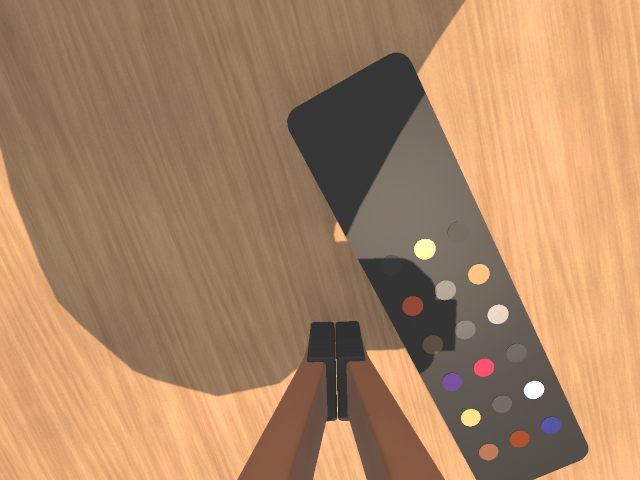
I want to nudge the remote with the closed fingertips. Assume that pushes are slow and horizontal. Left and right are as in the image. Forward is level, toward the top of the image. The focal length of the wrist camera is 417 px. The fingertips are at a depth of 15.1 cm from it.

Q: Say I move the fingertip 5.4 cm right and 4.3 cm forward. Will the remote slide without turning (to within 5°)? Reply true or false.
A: false
